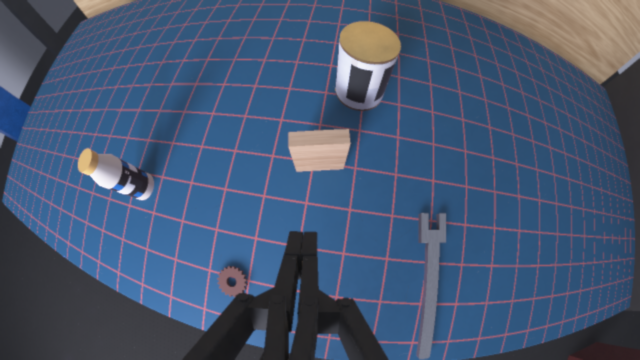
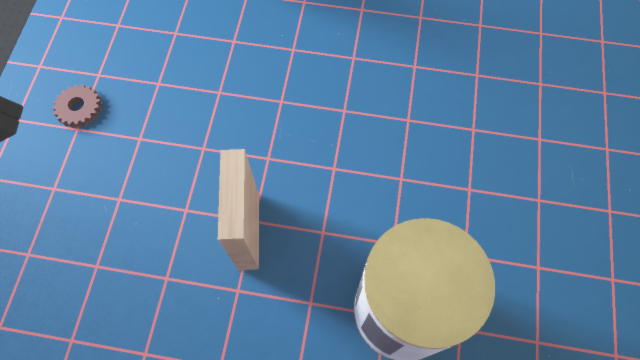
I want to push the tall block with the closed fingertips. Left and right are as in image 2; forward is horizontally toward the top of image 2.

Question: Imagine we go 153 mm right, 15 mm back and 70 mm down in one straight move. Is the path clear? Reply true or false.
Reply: true
